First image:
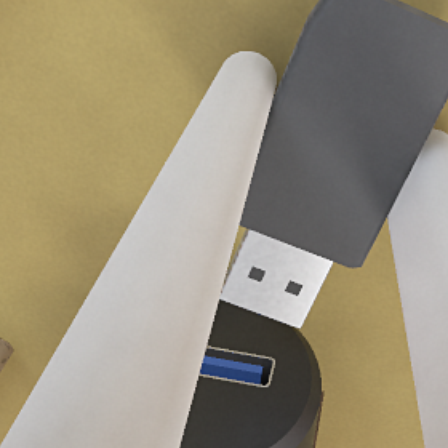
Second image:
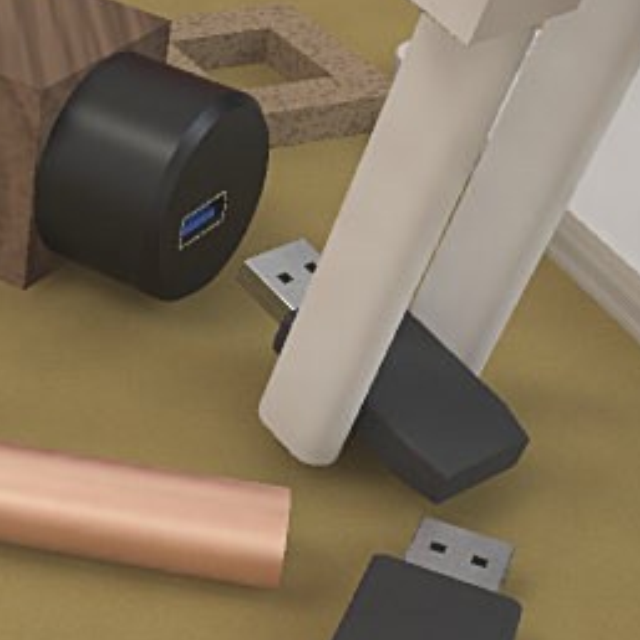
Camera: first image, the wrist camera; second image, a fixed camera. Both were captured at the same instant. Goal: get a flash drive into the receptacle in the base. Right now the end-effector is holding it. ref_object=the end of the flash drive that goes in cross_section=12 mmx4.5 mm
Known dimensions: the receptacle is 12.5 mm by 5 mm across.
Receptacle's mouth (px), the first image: (229, 365)
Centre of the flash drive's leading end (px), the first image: (260, 306)
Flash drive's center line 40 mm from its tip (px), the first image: (384, 41)
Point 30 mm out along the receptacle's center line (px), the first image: (238, 206)
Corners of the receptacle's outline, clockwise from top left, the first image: (193, 345), (273, 359), (267, 386), (183, 371)
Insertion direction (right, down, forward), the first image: [-0.12, 0.83, 0.55]
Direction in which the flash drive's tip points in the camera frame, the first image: [-0.40, 0.86, 0.32]
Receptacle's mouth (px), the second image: (203, 219)
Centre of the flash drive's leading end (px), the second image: (269, 258)
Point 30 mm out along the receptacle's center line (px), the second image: (378, 292)
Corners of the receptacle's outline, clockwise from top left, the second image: (183, 220), (226, 191), (222, 218), (179, 248)
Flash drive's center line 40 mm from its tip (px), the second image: (458, 446)
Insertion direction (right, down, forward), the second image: [-0.76, -0.34, 0.55]
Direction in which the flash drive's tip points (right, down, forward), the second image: [-0.53, -0.62, 0.58]
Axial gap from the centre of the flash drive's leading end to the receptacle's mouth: 14.0 mm
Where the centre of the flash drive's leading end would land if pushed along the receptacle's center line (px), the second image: (189, 225)
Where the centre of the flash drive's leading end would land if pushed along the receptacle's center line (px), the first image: (254, 373)
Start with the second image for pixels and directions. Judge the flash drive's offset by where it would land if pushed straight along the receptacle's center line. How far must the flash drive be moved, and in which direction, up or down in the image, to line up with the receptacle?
1.6 mm up
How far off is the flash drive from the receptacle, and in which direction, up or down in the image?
1.6 mm down
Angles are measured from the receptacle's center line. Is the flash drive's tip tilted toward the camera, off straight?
No.
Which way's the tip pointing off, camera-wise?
Away from the camera.
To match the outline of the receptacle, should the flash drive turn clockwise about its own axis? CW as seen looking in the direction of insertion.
Yes
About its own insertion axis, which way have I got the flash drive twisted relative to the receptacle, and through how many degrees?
Counterclockwise, through 4 degrees.
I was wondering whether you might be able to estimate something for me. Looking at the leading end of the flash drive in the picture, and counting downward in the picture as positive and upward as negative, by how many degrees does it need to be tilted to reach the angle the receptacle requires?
+20°
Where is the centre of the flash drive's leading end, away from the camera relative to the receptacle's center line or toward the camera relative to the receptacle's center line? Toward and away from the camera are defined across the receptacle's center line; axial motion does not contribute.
Toward
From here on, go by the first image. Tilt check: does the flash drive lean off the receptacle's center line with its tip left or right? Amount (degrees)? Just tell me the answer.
Left, 18°
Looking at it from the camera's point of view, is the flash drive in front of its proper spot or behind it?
front
